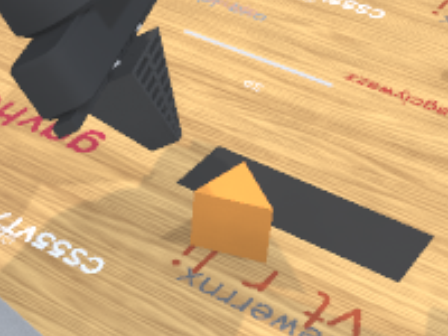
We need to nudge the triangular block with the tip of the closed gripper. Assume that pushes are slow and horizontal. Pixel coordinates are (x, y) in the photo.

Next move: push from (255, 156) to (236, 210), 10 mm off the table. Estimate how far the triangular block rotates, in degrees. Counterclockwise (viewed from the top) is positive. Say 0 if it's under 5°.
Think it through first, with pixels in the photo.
In the photo, it goes mostly down.
The center of mass is at (234, 214). Projected to the push's height, it's at (233, 224).
The push's line passes through the center of mass.
Pushing down, through the center of mass, slides it with almost no turn.
Answer: 0
